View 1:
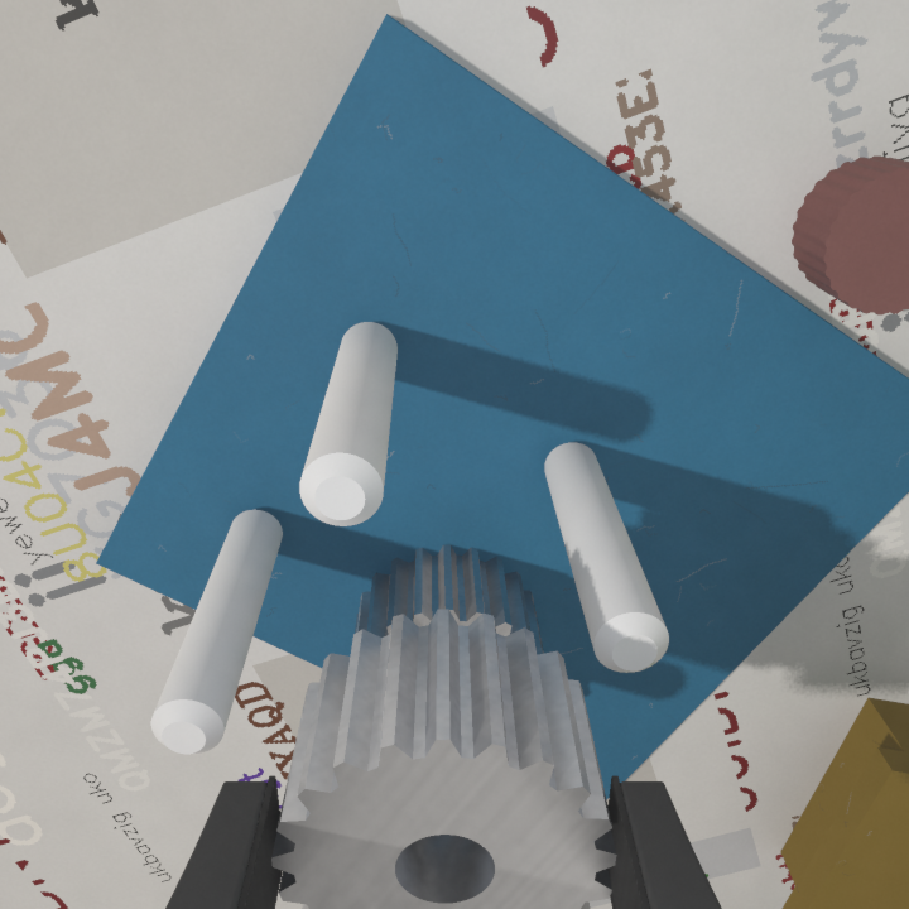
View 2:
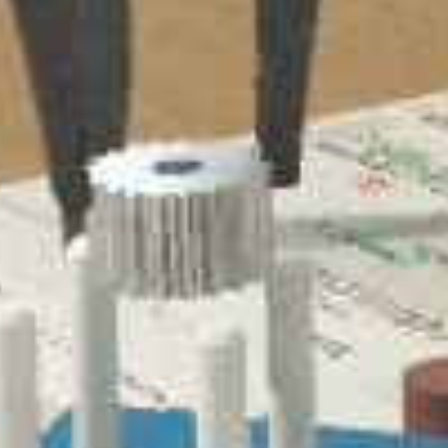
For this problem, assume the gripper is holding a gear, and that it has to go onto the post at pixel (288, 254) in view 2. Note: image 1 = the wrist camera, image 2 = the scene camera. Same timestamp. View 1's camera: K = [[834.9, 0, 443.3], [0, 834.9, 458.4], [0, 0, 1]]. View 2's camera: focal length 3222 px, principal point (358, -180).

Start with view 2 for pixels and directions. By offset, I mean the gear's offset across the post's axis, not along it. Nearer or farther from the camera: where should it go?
farther
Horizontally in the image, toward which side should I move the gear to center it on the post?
The right.
